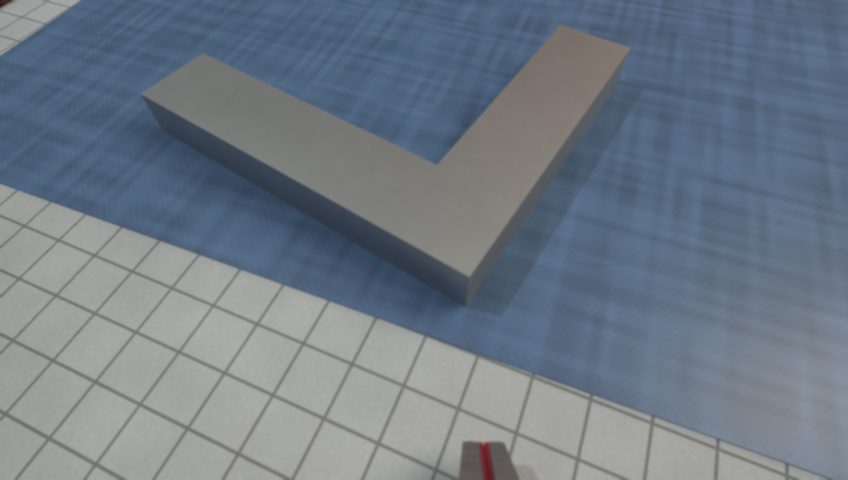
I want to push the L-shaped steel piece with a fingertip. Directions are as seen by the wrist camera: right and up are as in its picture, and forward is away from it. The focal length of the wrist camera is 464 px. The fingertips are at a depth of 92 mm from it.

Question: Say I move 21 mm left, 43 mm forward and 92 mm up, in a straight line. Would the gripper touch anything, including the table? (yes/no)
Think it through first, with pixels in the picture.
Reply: Path of the gripper's tip: [482, 455] to [393, 71]
Height above the table: 8 mm to 25 mm
After 39 mm, a finger hits the L-shaped steel piece at [458, 270].
Answer: yes
